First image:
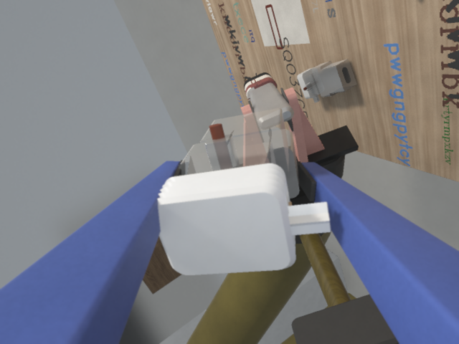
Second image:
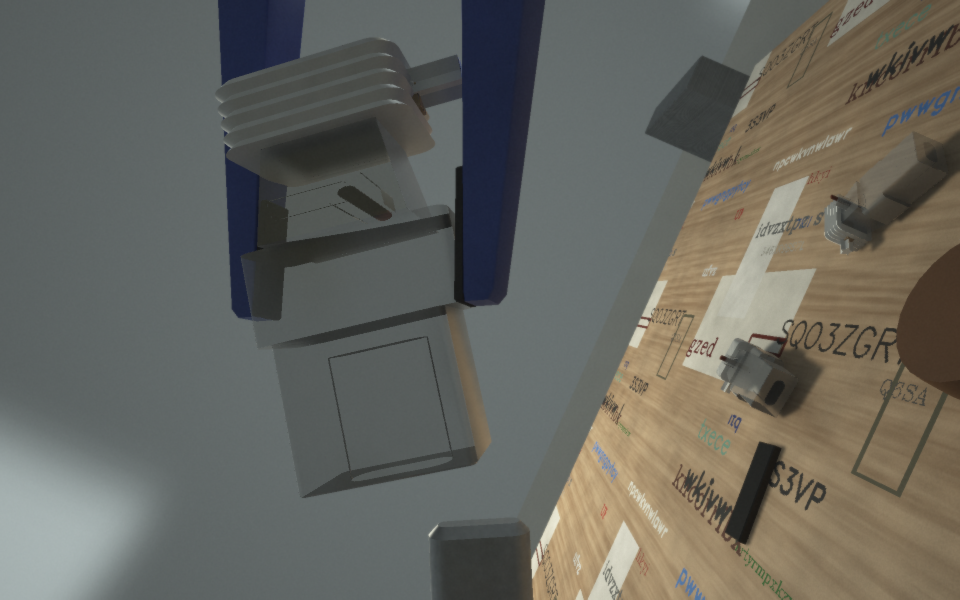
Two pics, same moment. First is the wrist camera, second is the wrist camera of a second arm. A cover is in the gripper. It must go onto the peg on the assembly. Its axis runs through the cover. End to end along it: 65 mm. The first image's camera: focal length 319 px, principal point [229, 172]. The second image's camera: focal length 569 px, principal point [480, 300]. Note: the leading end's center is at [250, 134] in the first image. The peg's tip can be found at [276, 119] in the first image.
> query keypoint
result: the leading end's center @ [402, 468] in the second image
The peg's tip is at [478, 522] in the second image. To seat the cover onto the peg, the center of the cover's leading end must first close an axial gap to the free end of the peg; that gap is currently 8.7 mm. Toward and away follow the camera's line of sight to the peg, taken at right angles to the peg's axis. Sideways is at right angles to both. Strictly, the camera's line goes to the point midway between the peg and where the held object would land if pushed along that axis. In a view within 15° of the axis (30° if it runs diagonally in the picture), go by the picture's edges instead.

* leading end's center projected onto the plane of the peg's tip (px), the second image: [404, 524]
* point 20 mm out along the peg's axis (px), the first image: [283, 134]
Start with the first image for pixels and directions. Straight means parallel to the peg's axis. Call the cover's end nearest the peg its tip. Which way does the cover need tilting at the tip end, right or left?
Left
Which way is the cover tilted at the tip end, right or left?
Right
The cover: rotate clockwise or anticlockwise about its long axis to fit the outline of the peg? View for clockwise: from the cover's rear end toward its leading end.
anticlockwise
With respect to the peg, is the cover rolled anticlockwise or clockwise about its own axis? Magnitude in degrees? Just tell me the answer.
clockwise, 11°
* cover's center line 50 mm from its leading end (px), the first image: [231, 202]
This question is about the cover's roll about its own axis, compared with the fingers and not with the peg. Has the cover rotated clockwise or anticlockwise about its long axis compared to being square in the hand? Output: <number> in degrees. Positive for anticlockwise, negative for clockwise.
14
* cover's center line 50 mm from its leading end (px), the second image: [342, 170]
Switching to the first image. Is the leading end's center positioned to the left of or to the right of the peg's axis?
left
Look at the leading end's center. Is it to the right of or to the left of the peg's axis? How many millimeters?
left, 11.8 mm
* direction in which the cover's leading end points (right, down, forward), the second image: [0.21, 0.97, -0.09]
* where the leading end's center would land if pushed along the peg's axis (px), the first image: [249, 128]
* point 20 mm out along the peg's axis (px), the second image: [472, 394]
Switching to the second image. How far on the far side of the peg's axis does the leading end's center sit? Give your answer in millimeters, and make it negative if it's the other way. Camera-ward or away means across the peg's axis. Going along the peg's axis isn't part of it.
1.4
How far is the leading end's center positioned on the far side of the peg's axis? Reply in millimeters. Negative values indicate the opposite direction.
1.4
